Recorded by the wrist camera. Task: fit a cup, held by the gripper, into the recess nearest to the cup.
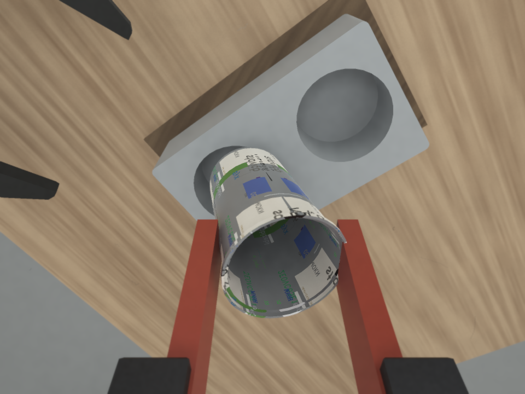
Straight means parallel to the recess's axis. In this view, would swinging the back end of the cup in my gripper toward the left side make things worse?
No

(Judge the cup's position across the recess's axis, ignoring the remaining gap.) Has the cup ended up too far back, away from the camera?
No

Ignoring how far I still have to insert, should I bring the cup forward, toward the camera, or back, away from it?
I should bring it back.

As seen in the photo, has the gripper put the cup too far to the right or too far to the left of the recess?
It has put it too far to the right.

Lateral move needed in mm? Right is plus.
-5.1 mm
